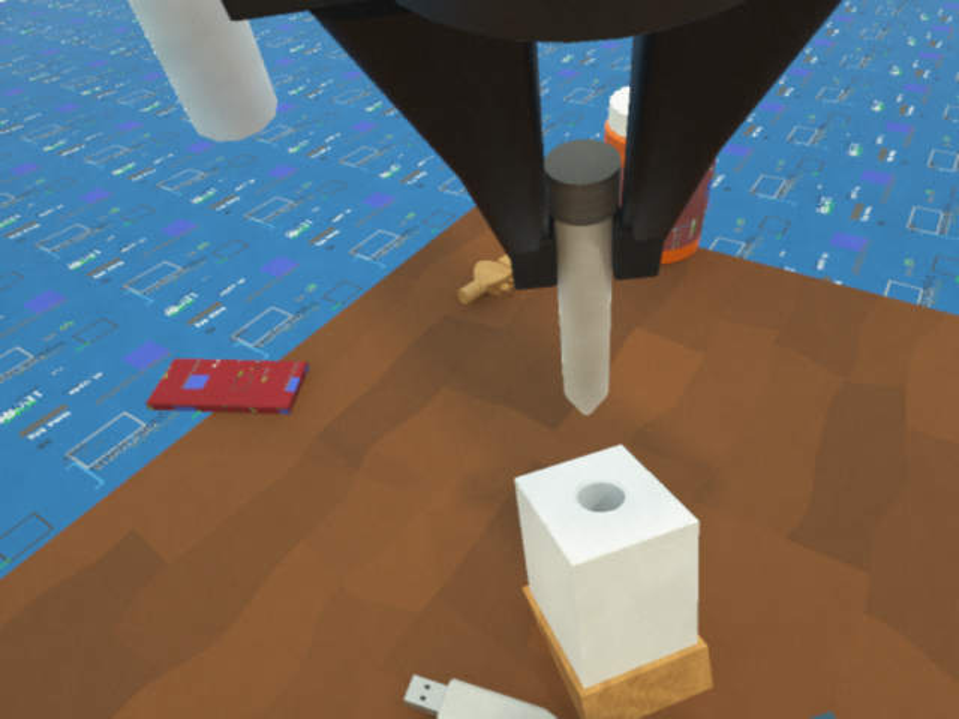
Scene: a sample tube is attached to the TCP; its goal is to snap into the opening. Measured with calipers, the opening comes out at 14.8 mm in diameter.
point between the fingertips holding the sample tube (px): (584, 270)
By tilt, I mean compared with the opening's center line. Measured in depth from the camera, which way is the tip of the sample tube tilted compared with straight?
Away from the camera
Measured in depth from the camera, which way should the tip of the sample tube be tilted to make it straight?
Toward the camera
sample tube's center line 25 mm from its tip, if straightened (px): (580, 332)
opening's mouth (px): (600, 494)
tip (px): (586, 410)
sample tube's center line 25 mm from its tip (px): (585, 356)
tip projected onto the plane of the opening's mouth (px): (592, 492)
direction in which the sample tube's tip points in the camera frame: [0.13, 0.63, 0.77]
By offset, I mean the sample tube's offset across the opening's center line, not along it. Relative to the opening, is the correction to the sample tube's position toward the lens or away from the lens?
Toward the lens
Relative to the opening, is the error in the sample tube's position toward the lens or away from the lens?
Away from the lens
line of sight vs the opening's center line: 52°
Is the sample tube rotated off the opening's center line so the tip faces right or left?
left
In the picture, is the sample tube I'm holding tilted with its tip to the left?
Yes
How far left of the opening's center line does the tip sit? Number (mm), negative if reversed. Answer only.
2.4
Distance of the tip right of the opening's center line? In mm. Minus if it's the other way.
-2.4
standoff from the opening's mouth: 29.8 mm
